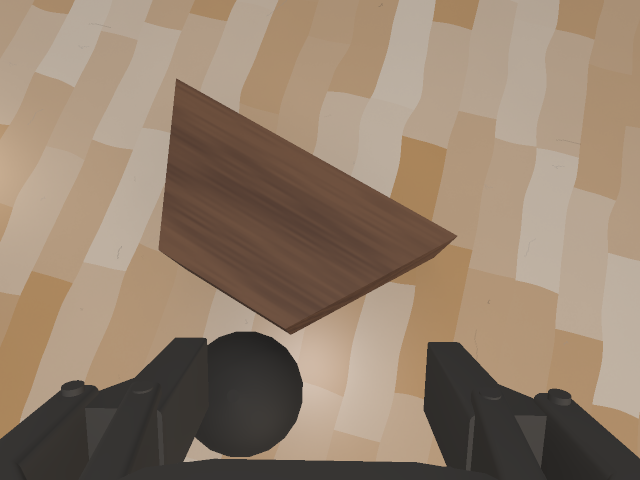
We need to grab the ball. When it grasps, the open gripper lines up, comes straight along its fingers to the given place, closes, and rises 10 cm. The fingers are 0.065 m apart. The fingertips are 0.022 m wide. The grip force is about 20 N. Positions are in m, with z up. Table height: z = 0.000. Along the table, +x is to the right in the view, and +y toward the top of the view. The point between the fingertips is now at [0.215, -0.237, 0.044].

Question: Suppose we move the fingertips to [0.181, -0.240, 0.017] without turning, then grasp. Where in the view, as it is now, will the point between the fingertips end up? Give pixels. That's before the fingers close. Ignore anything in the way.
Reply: [219, 381]

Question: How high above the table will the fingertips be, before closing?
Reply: 0.017 m

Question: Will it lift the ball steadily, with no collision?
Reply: Yes.

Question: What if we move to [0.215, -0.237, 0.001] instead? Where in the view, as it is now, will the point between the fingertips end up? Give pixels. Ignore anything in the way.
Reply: [316, 372]

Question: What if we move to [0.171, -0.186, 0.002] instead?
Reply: [211, 244]

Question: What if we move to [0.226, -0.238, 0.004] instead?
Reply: [343, 373]

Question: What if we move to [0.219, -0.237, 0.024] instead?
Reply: [326, 373]
